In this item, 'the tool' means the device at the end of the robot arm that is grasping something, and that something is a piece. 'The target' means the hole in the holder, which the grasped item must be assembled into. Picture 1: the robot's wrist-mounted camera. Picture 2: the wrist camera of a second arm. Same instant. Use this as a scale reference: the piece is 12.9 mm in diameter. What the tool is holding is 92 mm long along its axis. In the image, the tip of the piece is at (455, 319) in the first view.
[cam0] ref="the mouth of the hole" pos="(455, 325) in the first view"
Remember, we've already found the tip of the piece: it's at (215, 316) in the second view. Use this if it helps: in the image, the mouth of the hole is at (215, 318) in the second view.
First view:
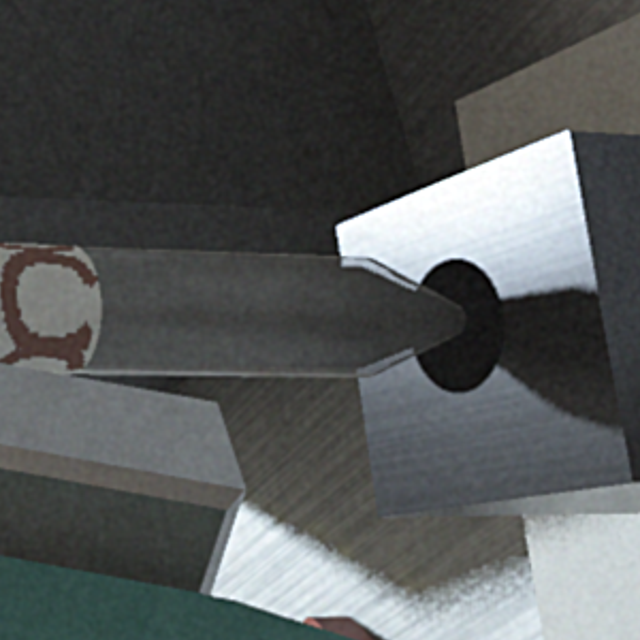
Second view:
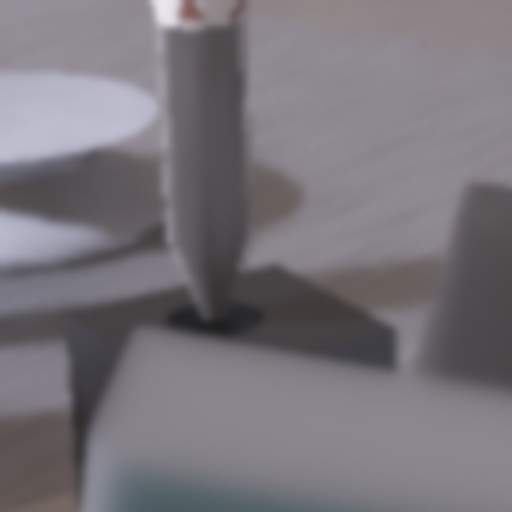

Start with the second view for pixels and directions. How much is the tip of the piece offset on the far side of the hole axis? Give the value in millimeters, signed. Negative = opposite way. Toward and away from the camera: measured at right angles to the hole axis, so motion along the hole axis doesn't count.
+0.7
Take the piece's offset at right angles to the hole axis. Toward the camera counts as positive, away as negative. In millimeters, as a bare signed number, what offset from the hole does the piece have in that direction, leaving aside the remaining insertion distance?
-0.7
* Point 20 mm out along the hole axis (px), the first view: (295, 322)
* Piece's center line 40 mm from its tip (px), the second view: (203, 57)
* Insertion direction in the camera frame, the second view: [0.02, 0.94, 0.33]
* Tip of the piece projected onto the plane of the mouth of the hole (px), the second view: (215, 317)
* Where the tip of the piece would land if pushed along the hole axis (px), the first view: (456, 319)
